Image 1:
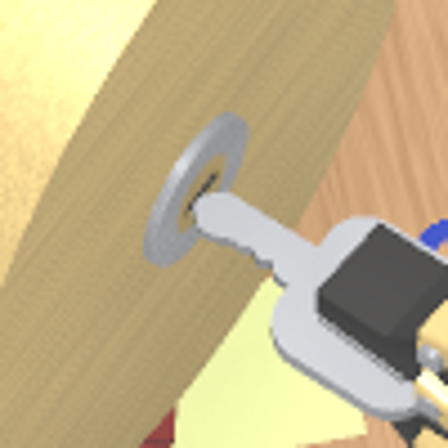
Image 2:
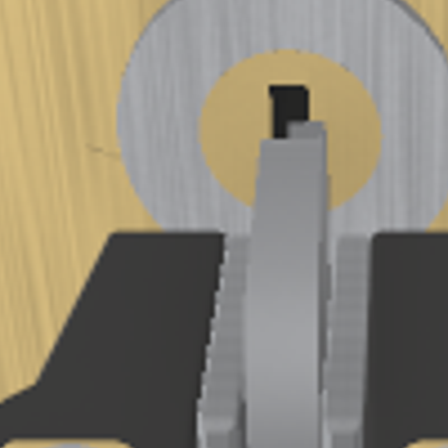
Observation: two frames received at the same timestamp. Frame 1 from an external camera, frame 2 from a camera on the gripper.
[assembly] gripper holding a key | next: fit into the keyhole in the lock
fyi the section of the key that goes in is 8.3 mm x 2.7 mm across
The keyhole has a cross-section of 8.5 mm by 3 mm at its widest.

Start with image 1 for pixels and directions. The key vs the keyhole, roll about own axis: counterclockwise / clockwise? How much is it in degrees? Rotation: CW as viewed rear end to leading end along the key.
counterclockwise, 0.5°
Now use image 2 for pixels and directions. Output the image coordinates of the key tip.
[310, 153]
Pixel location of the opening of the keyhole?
[290, 136]
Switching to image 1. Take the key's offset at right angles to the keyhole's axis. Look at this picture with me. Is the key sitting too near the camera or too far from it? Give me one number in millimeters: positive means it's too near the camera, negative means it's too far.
-0.8 mm
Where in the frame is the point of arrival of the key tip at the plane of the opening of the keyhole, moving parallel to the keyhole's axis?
[196, 204]
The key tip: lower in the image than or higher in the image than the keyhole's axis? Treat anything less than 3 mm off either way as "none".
none
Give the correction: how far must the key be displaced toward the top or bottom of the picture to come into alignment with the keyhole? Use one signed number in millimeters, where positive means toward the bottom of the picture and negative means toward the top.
-1.9 mm
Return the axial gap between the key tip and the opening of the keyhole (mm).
0.2 mm
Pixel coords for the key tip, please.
[197, 204]
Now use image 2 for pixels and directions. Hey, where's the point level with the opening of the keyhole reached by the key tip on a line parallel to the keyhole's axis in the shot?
[310, 152]
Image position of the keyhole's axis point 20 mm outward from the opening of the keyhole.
[275, 262]
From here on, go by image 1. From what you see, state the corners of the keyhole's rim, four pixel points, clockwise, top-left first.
[216, 168], [216, 178], [186, 217], [186, 208]
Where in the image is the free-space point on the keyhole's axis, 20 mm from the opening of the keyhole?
[306, 255]
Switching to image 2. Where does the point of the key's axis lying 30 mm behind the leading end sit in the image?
[300, 368]
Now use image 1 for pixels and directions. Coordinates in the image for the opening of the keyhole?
[201, 193]
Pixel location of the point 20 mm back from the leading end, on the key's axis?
[301, 269]
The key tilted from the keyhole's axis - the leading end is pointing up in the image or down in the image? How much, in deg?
up, 1.2°
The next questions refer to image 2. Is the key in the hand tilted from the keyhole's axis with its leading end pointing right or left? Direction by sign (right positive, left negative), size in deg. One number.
-1.3
